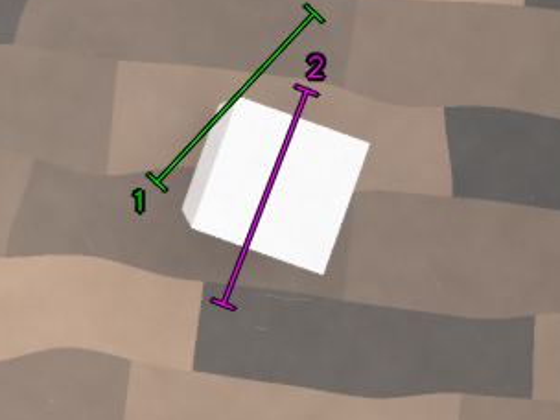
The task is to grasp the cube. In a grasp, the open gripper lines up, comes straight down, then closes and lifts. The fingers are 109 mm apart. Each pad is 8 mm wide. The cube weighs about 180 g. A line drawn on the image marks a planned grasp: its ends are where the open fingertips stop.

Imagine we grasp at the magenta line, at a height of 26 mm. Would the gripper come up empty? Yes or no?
No
